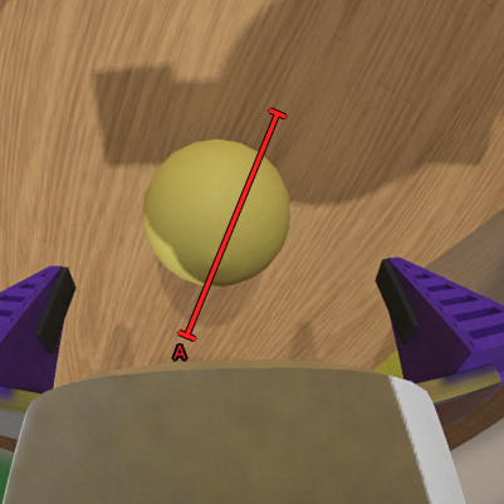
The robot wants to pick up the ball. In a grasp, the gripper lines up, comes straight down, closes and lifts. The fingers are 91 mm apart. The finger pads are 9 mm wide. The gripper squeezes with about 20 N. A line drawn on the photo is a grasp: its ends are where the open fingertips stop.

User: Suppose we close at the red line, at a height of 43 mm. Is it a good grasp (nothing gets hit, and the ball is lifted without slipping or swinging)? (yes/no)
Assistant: no
